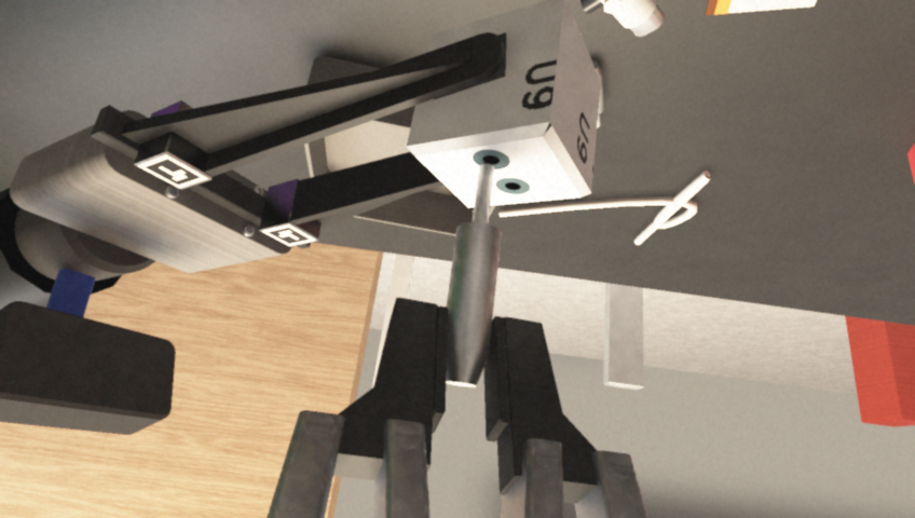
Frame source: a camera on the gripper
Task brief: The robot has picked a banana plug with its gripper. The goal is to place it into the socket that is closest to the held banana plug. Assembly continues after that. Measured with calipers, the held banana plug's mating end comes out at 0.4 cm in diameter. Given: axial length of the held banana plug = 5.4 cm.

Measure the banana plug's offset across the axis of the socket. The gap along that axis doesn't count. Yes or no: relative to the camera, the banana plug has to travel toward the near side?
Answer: Yes

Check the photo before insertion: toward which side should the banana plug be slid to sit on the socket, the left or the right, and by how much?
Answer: The right, 0.8 mm

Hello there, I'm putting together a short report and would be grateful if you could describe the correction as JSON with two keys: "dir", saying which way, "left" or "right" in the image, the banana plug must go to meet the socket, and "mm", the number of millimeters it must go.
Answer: {"dir": "right", "mm": 0.8}

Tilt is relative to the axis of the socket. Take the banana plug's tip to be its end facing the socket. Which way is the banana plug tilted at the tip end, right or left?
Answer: Left
